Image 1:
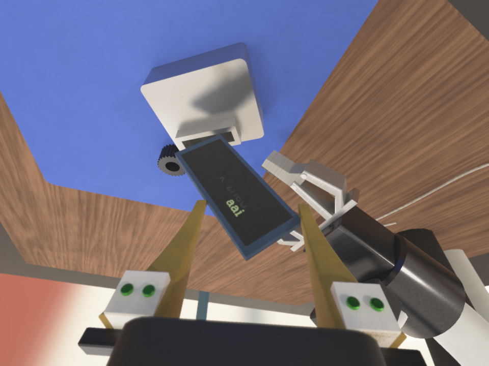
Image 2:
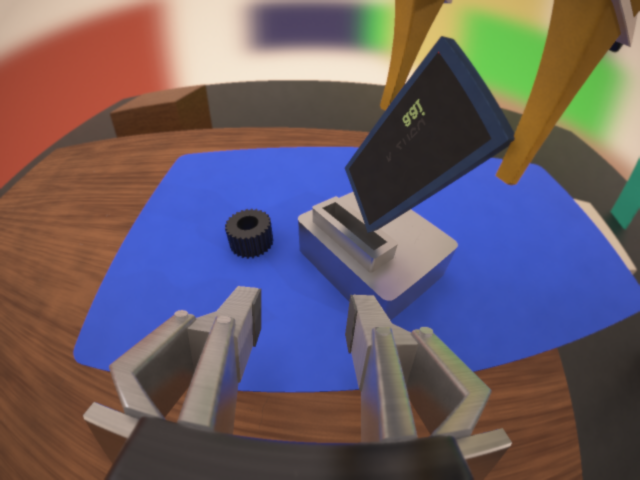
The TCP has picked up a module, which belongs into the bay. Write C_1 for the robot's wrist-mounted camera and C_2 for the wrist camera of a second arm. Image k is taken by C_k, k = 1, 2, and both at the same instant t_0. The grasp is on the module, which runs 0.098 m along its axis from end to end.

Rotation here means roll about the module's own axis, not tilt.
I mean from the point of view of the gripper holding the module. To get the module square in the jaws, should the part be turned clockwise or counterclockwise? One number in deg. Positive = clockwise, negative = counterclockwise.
0.3
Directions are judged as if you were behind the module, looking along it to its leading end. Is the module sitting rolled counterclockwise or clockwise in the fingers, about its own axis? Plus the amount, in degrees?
0.3 degrees counterclockwise
